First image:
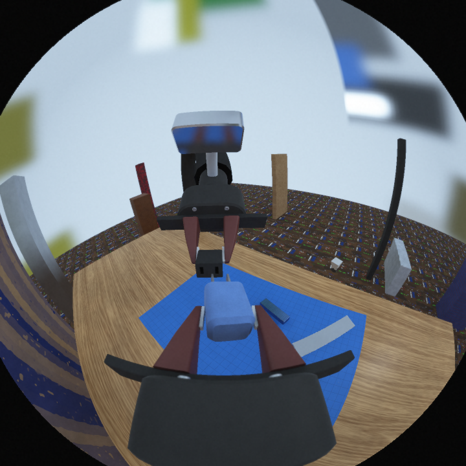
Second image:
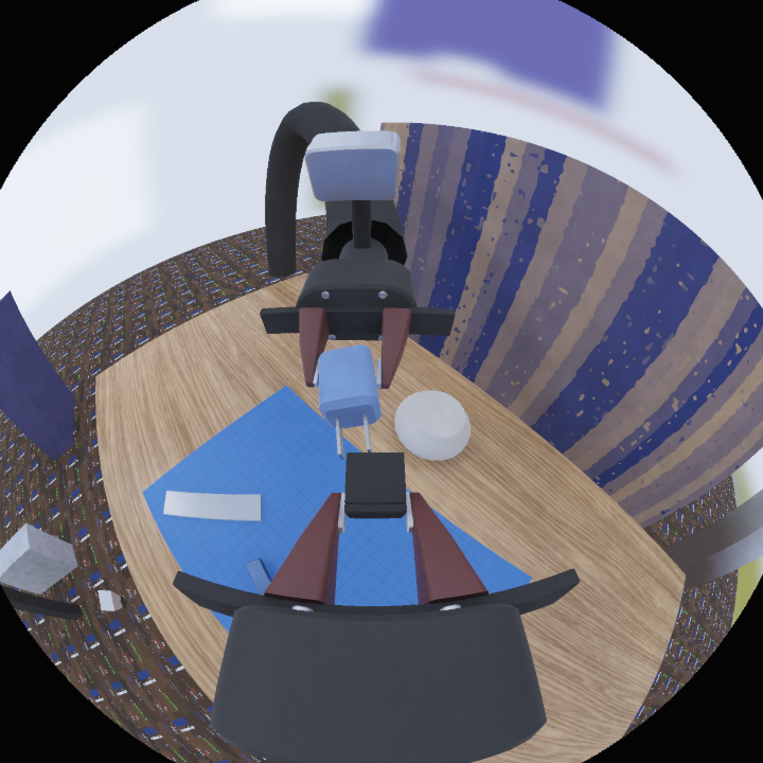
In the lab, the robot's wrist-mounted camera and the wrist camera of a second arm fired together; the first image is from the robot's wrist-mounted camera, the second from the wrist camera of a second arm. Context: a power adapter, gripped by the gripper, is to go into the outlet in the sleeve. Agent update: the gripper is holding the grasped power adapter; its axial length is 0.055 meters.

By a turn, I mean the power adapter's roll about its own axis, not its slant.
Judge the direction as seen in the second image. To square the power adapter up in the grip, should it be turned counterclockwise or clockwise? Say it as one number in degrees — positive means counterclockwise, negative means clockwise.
-7
